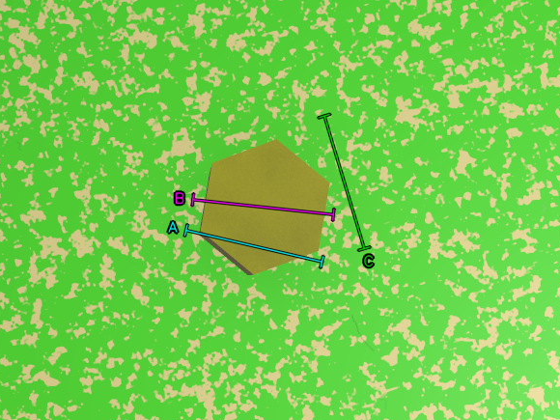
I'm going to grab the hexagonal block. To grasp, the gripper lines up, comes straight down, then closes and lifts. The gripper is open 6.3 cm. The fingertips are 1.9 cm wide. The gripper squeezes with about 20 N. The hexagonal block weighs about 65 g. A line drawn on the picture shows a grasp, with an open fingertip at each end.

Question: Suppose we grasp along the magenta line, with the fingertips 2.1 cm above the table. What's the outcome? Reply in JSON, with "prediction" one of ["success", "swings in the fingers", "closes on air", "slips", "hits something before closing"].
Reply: {"prediction": "success"}
